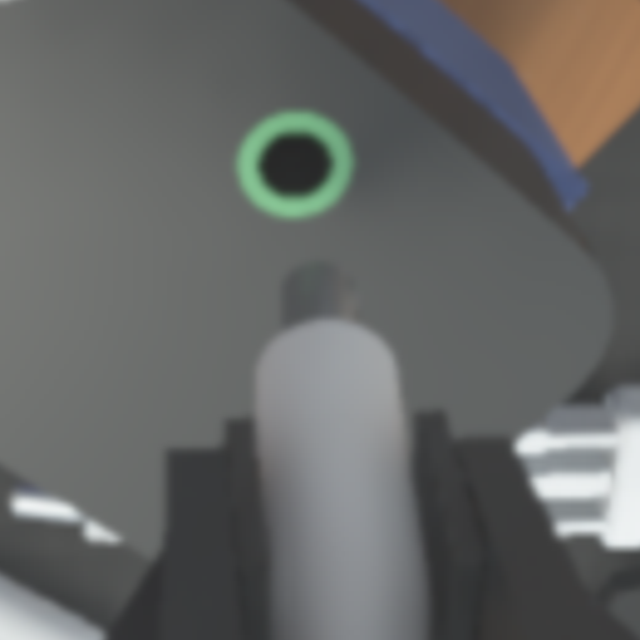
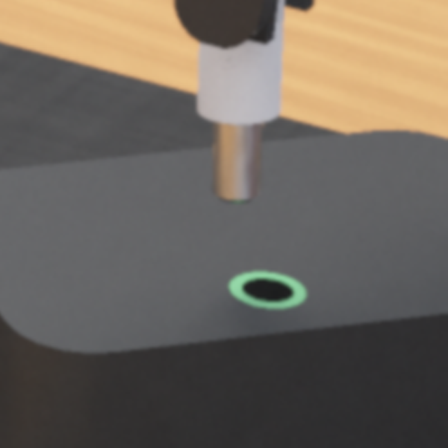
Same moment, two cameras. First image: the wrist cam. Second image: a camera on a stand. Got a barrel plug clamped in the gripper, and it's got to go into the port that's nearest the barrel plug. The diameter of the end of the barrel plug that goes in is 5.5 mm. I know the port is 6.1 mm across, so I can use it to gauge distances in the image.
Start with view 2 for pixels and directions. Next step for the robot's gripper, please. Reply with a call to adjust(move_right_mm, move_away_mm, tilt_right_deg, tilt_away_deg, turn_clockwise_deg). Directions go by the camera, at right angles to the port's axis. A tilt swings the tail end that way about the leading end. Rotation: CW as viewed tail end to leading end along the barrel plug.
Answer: adjust(4.8, -1.2, 4, -4, 0)
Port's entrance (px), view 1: (295, 164)
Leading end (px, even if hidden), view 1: (316, 287)
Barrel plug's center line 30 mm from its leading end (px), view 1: (344, 577)
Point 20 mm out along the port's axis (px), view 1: (321, 284)
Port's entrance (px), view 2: (267, 290)
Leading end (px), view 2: (235, 197)
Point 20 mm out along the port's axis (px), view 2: (286, 138)
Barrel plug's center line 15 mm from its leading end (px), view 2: (239, 77)
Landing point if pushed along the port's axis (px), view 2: (226, 280)
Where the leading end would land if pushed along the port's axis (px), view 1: (303, 221)
